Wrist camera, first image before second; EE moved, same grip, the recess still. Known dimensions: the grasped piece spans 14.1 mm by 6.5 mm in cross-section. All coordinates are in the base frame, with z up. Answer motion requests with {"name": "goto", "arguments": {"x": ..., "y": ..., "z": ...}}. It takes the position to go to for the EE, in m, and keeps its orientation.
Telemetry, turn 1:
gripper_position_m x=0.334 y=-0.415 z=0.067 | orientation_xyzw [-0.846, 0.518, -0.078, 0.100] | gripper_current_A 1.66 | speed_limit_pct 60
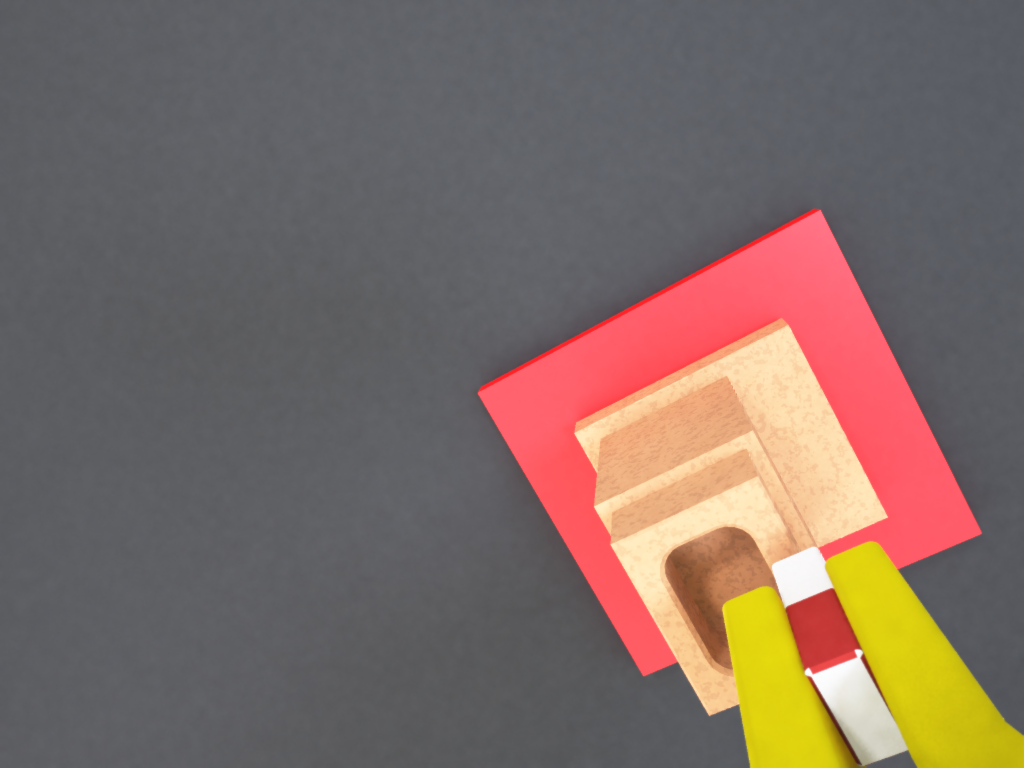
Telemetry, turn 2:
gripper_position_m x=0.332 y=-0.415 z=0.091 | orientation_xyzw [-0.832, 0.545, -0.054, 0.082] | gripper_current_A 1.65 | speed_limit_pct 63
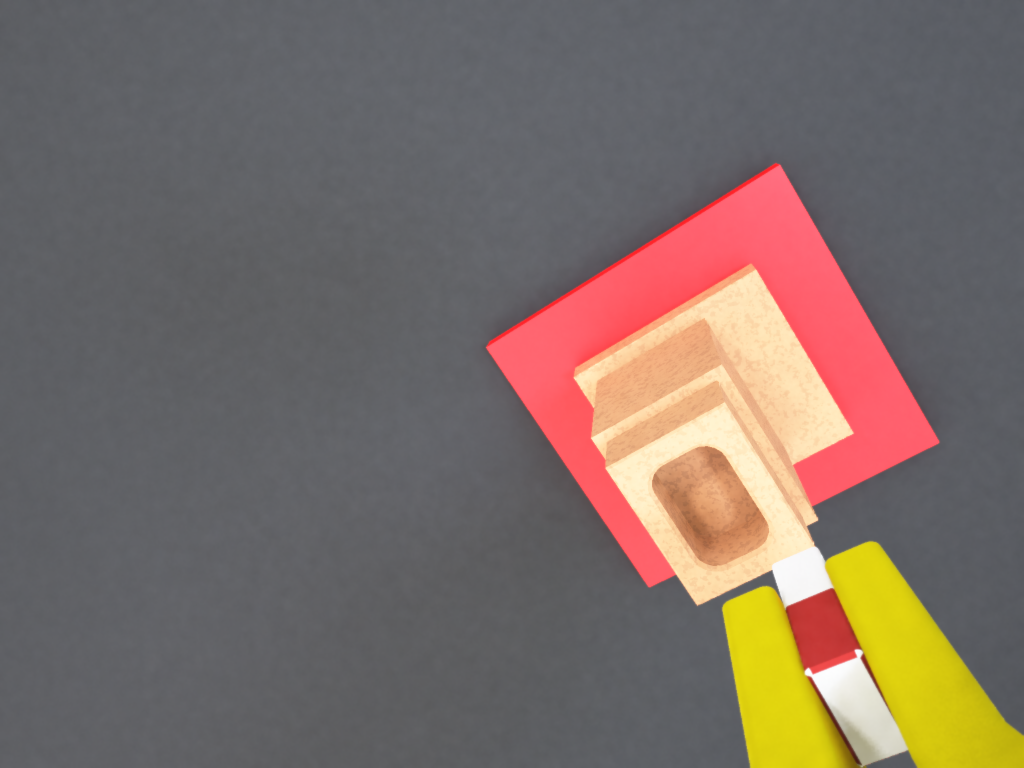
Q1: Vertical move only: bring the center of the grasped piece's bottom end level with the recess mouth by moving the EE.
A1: {"name": "goto", "arguments": {"x": 0.332, "y": -0.415, "z": 0.066}}
